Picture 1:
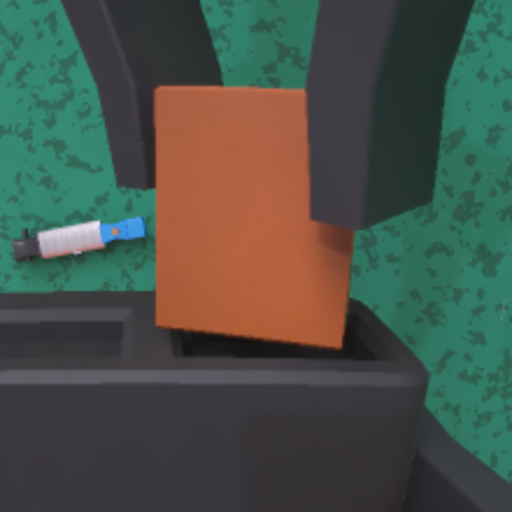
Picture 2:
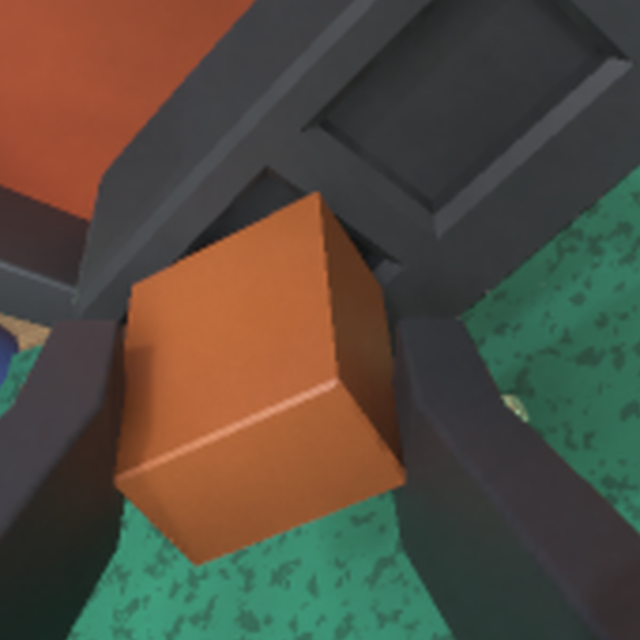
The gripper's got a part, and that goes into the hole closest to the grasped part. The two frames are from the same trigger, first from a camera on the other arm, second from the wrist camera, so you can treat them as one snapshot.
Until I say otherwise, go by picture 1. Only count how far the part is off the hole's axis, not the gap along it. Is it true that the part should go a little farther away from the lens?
Yes
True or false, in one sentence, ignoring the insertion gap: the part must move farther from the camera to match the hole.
True, it must move farther from the camera.
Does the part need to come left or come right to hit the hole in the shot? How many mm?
Right, 4 mm
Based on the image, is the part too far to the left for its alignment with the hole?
Yes
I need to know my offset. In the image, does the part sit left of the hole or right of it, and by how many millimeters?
Left of it, 4 mm
